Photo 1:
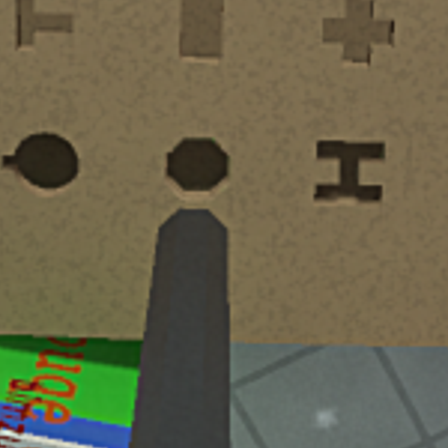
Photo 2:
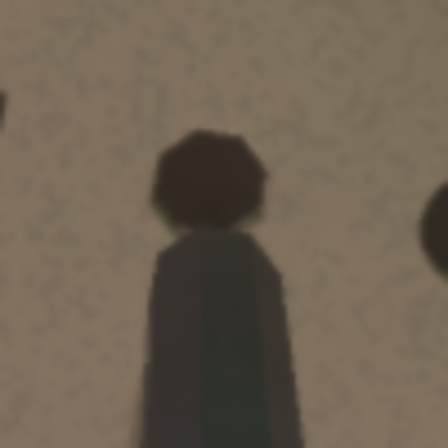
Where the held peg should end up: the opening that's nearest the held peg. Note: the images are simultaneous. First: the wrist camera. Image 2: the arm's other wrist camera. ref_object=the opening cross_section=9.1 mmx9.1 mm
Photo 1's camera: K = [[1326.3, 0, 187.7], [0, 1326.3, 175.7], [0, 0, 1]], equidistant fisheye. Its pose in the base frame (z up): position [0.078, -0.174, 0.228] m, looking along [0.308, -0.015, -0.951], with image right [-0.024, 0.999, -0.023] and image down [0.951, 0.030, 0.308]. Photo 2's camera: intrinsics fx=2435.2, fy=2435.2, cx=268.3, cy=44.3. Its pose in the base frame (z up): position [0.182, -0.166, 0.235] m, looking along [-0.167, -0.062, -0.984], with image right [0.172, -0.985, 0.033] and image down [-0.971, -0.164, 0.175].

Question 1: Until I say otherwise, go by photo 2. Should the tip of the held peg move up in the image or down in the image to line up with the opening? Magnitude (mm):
Up, 0.1 mm
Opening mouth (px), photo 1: [197, 169]
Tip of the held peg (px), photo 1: [192, 240]
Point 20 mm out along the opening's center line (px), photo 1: [194, 215]
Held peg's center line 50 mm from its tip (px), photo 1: [181, 431]
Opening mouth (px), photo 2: [210, 186]
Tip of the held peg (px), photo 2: [214, 287]
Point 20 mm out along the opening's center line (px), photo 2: [212, 250]
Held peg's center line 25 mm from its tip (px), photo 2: [218, 408]
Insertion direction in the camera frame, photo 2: [-0.03, -0.17, 0.98]
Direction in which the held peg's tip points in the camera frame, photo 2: [-0.03, -0.18, 0.98]
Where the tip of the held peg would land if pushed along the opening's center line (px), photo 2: [210, 187]
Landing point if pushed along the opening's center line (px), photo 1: [197, 168]
